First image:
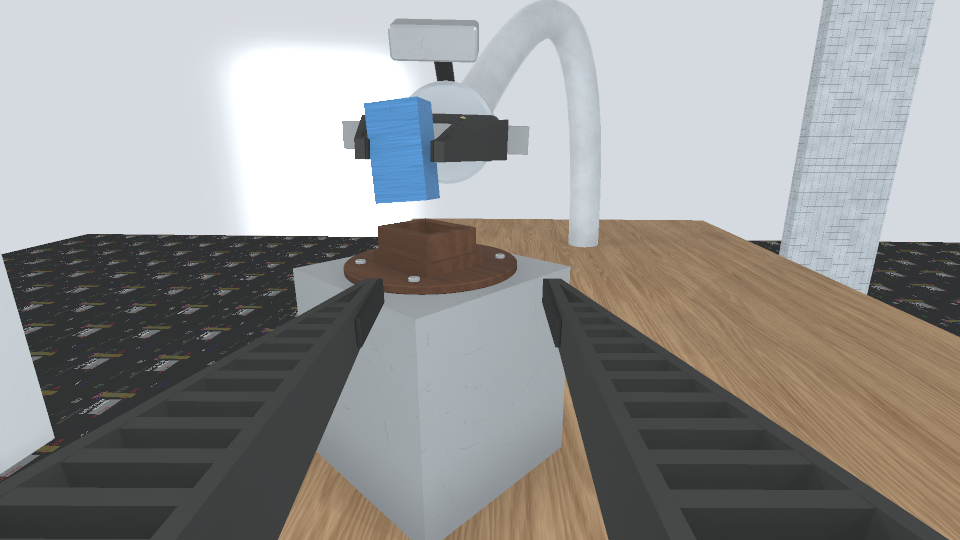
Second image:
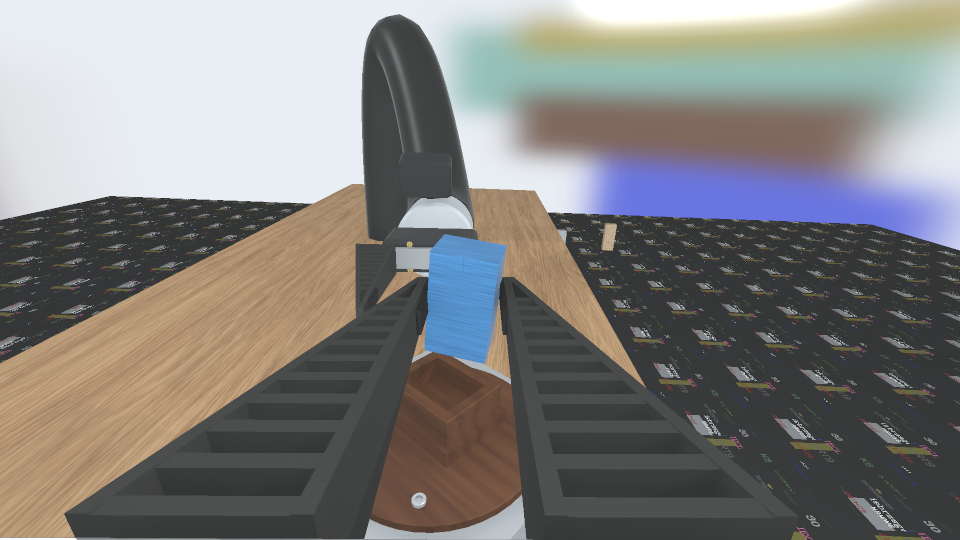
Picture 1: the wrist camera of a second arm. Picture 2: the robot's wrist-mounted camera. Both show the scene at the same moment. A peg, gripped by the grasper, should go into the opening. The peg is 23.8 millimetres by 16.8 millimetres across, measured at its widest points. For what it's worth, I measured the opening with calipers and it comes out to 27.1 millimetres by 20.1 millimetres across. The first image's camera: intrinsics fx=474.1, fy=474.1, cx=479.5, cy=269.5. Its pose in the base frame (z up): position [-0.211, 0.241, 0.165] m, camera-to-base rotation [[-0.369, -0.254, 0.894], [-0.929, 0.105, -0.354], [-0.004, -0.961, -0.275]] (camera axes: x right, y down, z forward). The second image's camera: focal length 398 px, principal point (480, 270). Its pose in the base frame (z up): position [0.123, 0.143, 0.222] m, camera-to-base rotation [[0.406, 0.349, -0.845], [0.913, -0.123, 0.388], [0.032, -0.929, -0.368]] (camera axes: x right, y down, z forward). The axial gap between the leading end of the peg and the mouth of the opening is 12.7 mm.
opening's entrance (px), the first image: (426, 226)
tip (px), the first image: (408, 200)
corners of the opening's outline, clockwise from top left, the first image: (391, 225), (424, 220), (461, 227), (428, 233)
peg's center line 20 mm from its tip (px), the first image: (403, 154)
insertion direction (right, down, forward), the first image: [0.00, 0.96, 0.28]
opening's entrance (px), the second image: (442, 380)
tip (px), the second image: (459, 344)
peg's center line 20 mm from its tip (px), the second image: (464, 301)
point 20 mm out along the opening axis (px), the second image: (442, 336)
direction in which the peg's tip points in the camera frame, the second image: [-0.11, 0.89, 0.45]
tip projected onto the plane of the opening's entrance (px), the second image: (459, 370)
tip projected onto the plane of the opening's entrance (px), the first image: (409, 229)
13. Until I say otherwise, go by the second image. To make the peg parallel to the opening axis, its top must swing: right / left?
left
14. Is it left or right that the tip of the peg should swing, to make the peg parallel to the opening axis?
right
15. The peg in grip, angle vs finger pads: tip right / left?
left
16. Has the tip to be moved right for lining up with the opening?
no
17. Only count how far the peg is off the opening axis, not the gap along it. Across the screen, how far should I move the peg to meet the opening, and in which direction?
6.8 mm to the left
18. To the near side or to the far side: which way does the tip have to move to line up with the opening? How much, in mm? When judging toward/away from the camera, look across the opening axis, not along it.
near side, 6.2 mm
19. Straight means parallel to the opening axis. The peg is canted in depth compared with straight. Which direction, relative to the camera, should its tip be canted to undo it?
Toward the camera
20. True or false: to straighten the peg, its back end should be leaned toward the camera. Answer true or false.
false
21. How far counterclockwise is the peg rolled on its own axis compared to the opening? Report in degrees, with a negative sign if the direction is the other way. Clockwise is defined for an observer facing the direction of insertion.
30
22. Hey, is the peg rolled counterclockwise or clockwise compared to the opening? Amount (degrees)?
counterclockwise, 30°
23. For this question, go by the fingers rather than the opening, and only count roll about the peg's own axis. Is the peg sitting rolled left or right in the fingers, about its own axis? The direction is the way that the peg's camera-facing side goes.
left
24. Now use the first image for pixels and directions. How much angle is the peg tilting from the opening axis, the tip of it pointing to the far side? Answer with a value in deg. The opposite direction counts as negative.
-6
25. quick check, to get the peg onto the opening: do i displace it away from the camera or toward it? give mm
away from the camera, 5.4 mm
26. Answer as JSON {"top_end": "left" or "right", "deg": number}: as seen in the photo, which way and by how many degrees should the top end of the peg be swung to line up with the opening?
{"top_end": "right", "deg": 3}
